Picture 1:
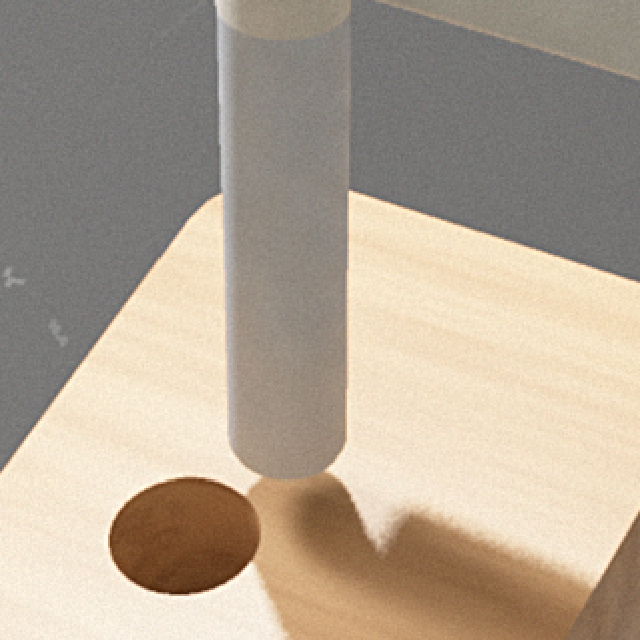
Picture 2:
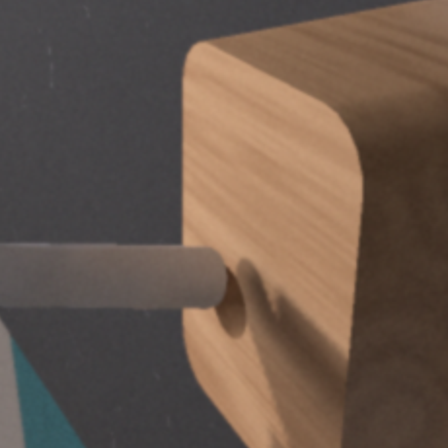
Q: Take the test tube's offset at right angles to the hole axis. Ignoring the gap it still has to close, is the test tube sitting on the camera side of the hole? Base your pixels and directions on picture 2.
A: Yes

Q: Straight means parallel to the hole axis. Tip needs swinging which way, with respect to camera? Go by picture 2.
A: Toward the camera.

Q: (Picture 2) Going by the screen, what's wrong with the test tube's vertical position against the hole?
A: It's high

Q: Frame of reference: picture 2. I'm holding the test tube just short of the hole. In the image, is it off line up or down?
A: up

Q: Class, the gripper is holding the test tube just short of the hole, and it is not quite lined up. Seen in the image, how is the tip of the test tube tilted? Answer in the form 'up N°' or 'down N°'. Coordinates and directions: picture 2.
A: down 10.5°
